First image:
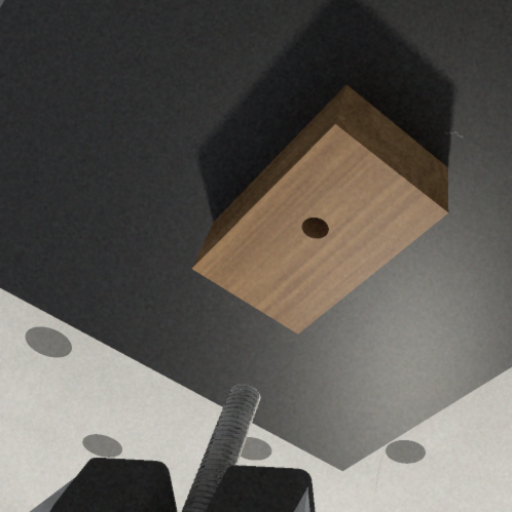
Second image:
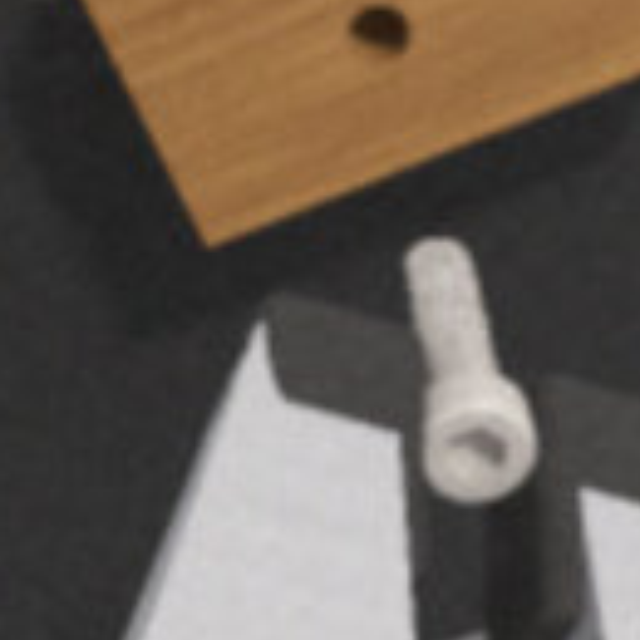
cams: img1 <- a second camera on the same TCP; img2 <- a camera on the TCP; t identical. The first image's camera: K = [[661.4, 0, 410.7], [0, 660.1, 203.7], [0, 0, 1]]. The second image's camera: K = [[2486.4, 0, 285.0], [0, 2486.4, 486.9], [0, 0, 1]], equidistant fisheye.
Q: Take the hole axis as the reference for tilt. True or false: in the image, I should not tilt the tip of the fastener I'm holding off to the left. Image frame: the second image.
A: True
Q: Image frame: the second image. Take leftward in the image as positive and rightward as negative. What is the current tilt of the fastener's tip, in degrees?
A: 2°
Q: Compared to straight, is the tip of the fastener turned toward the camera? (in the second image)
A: Yes
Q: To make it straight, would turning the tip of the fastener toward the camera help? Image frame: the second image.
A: No
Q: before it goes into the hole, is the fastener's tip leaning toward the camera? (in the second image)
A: yes
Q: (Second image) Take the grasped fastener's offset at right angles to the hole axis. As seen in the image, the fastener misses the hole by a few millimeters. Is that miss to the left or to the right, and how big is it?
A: To the right, 2.0 mm
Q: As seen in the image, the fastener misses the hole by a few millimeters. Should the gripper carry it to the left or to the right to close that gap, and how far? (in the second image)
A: To the left, 2.0 mm
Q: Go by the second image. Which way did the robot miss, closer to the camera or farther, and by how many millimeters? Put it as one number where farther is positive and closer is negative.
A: +2.6 mm
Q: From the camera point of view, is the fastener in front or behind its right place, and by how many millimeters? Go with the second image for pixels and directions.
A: Behind, 2.6 mm
